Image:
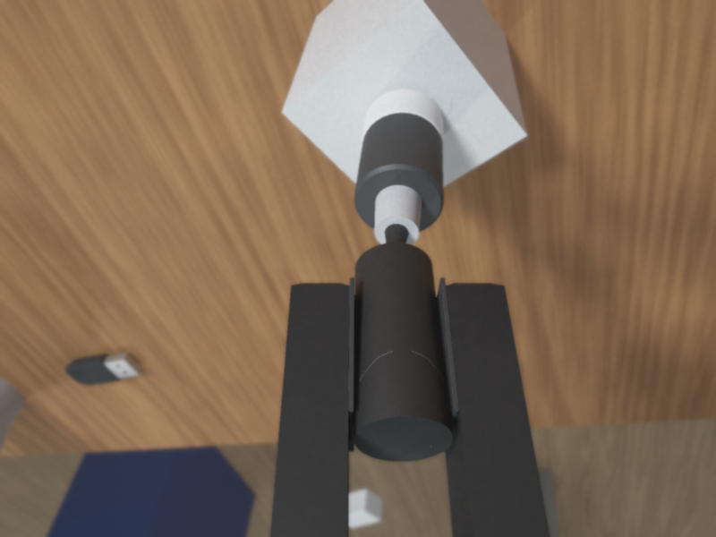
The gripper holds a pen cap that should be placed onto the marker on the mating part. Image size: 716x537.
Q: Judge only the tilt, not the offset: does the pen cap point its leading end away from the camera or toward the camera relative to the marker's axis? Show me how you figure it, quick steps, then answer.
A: If it were straight, the pen cap would be seen about 44° from end-on
It's seen about 48° from end-on
Its tail end leans 48 - 44 = 4° away from the camera, so its leading end points toward the camera
So: Toward

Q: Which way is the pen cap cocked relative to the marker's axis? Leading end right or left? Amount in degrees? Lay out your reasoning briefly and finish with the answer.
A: Leading end at [393, 268]
20 mm back along its center line: [399, 380]
If it were straight, that would be at [386, 375]
The difference has a component of 13.8 px right
At about 7.63 px/mm, that's 13.8 / 7.63 = 1.8 mm
Its tail end leans asin(1.8 / 20) = 5° that way, so its leading end points left
So: 5° left
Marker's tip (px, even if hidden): [395, 254]
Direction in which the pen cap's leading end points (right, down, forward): [0.00, -0.74, 0.68]
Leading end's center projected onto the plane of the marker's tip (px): [394, 254]
